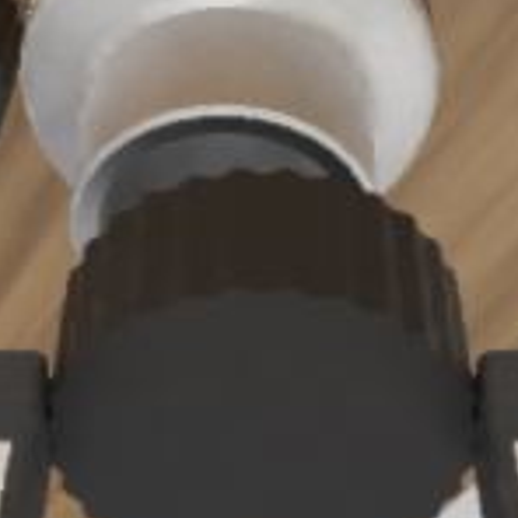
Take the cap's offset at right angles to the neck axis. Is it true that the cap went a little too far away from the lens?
Yes
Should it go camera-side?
Yes.
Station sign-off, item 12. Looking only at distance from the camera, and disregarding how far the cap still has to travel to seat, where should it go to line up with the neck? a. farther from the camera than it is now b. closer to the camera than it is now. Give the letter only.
b
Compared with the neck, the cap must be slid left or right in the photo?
Left
